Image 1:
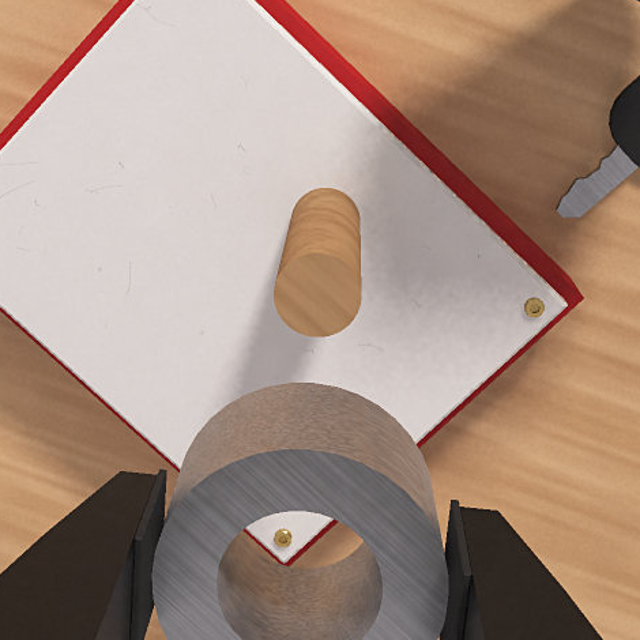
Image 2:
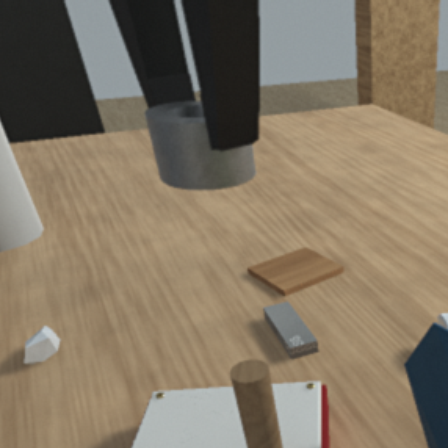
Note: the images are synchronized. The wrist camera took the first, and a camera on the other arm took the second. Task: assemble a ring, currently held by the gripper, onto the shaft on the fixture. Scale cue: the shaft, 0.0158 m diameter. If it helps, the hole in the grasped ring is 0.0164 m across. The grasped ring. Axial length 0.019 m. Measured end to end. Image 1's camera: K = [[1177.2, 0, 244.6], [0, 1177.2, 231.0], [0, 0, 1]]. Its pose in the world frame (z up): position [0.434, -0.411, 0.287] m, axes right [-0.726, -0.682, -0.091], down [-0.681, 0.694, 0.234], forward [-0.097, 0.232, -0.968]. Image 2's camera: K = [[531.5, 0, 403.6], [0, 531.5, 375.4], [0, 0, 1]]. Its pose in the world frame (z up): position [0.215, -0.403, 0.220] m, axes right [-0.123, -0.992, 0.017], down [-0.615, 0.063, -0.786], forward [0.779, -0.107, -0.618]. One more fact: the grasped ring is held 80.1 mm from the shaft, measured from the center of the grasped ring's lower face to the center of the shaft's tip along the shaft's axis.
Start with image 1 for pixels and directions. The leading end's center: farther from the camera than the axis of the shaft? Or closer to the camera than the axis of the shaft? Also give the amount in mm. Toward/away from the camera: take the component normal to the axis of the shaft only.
0.5 mm farther

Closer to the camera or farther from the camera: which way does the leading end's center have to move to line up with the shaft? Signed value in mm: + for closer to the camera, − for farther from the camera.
0.5
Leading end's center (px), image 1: (304, 503)
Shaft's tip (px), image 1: (317, 295)
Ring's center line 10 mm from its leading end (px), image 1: (301, 545)
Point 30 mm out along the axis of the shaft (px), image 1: (311, 351)
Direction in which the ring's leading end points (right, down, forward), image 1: [0.07, -0.22, 0.97]
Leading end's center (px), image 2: (209, 175)
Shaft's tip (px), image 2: (249, 370)
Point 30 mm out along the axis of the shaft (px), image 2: (236, 308)
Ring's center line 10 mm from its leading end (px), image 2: (203, 142)
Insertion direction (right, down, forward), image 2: [-0.02, 0.79, 0.62]
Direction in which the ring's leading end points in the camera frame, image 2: [-0.04, 0.79, 0.62]
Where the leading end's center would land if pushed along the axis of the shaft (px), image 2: (249, 372)
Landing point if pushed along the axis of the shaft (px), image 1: (323, 299)
